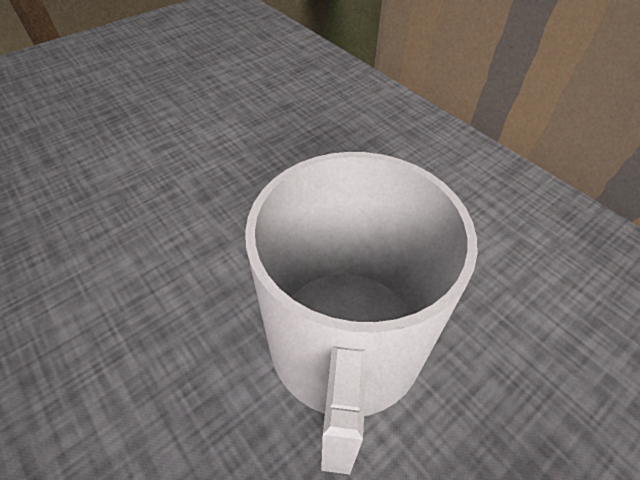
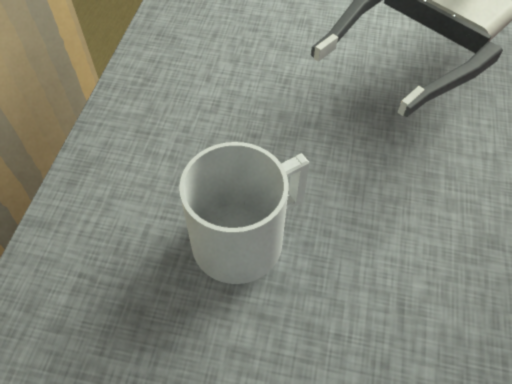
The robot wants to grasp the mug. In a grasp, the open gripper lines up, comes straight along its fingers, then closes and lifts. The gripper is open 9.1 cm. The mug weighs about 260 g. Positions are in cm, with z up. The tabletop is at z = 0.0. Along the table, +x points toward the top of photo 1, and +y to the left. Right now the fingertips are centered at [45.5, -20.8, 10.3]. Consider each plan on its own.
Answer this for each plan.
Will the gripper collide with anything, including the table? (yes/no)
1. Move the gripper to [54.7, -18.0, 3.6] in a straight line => no
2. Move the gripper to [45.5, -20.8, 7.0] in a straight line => no
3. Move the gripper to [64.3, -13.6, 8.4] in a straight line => yes
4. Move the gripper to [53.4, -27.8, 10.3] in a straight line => no
